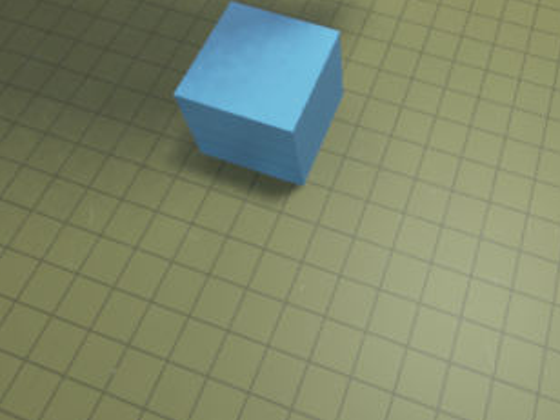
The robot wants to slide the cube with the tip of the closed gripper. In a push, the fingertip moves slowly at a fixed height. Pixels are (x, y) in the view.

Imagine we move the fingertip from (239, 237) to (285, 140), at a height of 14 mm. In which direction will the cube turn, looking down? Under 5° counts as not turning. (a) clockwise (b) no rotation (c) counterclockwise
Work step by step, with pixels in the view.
In the view, it goes mostly up.
The center of mass is at (267, 94). Projected to the push's height, it's at (270, 107).
The push's line passes right of the center of mass.
Pushing up, right of the center of mass, turns it counterclockwise.
Answer: c
